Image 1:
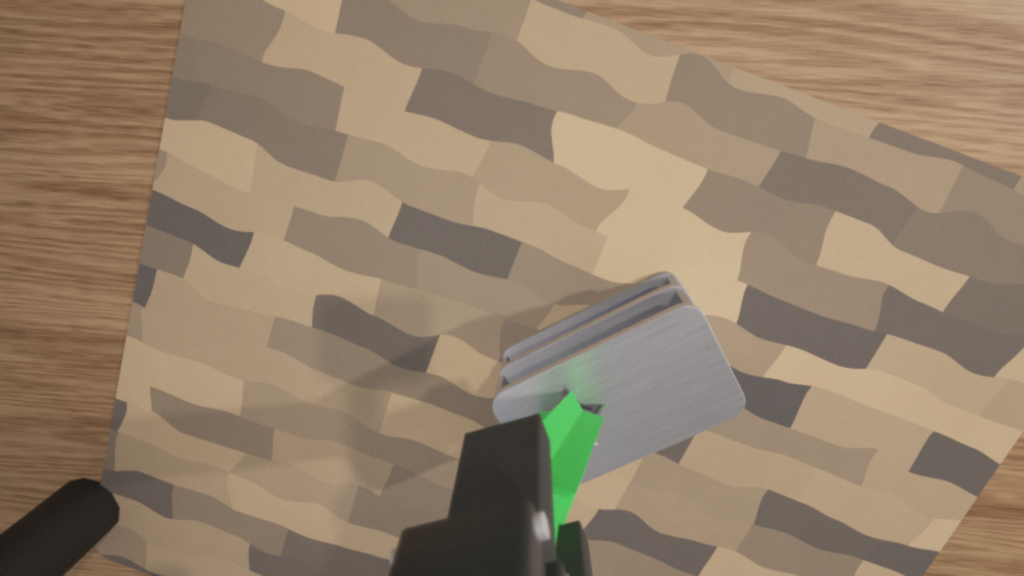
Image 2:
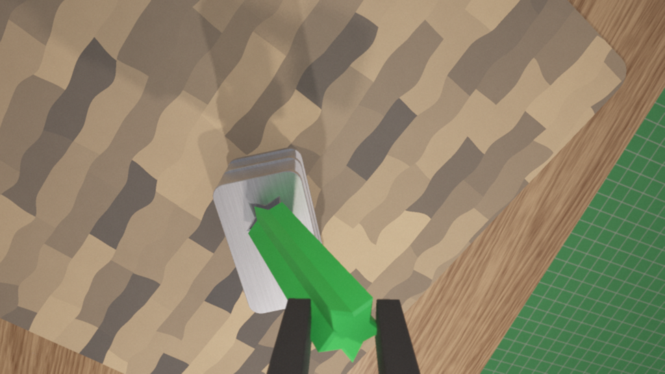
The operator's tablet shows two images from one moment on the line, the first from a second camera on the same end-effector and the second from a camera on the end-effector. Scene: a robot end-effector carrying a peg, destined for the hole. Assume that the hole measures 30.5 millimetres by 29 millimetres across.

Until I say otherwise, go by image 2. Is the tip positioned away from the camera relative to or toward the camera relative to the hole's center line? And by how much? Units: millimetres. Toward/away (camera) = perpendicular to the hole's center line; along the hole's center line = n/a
0 mm
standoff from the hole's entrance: 4 mm
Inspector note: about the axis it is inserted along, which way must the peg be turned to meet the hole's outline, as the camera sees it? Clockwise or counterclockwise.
counterclockwise
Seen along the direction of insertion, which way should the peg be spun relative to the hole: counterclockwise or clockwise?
It should be spun counterclockwise.
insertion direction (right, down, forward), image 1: [0.07, -0.28, 0.96]
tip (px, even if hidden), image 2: (269, 221)
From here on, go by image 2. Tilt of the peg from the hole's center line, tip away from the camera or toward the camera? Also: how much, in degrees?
away, 7 degrees
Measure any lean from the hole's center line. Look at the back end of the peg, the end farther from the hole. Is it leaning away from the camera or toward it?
Toward it
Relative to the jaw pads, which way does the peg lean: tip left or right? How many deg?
left, 26 degrees
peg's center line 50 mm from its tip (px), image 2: (294, 254)
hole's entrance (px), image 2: (269, 218)
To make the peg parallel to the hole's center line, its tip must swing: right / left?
right
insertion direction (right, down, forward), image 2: [-0.07, -0.36, 0.93]
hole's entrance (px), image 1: (570, 420)
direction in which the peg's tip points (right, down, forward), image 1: [0.21, 0.04, 0.98]
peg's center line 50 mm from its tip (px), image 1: (555, 449)
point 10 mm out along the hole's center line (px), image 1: (571, 431)
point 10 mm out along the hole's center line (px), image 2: (268, 225)
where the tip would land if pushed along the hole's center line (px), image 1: (570, 420)
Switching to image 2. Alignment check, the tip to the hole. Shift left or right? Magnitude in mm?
0 mm
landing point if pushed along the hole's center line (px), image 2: (269, 218)
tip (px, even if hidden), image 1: (571, 424)
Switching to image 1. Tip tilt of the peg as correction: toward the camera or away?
As correction, the tip should be tilted 19° toward the camera.
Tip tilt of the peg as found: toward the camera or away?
As found, the tip is tilted 19° away from the camera.
